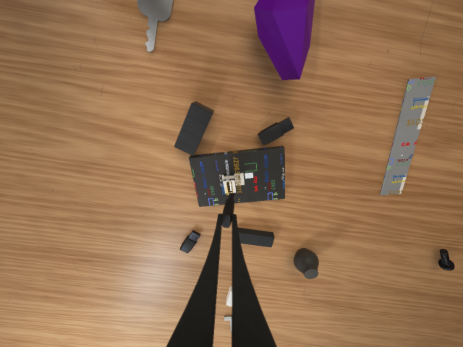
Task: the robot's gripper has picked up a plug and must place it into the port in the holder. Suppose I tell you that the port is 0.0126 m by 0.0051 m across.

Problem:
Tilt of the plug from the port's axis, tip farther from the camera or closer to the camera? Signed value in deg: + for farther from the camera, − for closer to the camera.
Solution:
-1
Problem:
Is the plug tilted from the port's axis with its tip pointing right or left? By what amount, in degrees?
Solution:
Right, 8°
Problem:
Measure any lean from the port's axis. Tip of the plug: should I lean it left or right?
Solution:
Left.
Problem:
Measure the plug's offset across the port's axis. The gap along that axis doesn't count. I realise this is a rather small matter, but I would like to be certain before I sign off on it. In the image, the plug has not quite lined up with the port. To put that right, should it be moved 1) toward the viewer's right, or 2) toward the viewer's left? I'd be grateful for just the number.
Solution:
2
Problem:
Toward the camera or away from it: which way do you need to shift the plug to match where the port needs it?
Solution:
Toward
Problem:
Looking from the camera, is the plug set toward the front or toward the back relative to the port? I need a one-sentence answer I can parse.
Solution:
It is set toward the back.
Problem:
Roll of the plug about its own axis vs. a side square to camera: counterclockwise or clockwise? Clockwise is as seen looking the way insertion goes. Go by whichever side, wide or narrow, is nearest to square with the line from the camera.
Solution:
Counterclockwise
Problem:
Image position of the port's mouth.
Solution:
(229, 187)
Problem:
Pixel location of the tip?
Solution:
(232, 198)
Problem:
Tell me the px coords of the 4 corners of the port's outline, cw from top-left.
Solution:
(226, 182), (231, 181), (232, 192), (228, 192)
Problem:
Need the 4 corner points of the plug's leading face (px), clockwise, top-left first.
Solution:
(229, 192), (234, 193), (234, 203), (229, 203)
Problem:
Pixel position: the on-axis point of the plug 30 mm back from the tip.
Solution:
(227, 217)
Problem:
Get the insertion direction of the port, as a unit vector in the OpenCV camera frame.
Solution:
[0.00, -0.41, 0.91]
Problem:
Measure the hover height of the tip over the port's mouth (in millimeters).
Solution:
17.8 mm
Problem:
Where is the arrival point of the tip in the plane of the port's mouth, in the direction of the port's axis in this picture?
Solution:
(232, 189)
